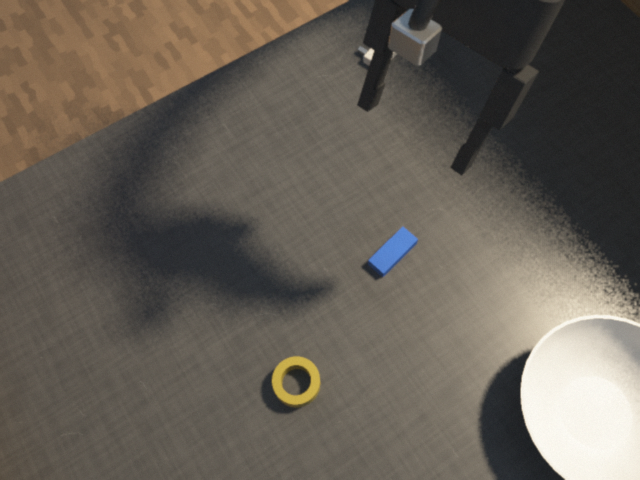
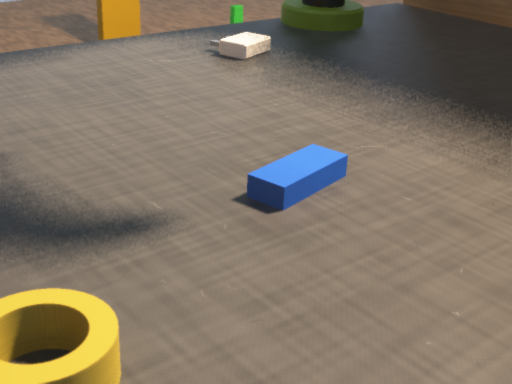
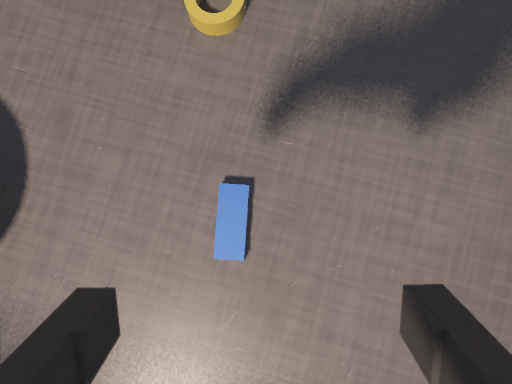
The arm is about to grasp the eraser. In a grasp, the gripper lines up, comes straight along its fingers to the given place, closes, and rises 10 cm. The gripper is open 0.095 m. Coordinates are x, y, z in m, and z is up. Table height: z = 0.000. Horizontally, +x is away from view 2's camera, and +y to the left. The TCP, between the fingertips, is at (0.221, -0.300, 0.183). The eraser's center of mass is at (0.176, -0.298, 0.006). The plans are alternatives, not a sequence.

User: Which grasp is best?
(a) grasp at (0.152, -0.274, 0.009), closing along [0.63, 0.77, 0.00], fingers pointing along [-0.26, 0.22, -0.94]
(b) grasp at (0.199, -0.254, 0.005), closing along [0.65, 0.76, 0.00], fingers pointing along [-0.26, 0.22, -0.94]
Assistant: (a)

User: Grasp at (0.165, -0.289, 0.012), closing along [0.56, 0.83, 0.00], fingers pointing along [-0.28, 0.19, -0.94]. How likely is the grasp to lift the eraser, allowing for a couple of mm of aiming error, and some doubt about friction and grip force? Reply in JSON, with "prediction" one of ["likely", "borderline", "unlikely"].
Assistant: {"prediction": "likely"}

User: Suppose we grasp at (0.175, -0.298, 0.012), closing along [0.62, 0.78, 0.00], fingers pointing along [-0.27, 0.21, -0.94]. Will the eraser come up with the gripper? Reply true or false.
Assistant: true

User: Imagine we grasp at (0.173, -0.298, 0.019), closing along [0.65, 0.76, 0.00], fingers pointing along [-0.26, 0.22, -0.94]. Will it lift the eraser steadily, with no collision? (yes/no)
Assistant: no

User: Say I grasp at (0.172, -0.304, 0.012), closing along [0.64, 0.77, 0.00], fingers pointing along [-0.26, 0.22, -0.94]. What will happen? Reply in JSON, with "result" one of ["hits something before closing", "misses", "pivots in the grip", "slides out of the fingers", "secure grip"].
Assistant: {"result": "secure grip"}

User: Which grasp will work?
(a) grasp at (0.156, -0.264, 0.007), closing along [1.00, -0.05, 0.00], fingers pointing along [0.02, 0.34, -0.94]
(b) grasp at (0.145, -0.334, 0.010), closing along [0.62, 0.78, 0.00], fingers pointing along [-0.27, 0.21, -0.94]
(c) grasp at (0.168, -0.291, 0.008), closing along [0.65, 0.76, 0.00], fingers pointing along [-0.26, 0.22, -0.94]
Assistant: (c)
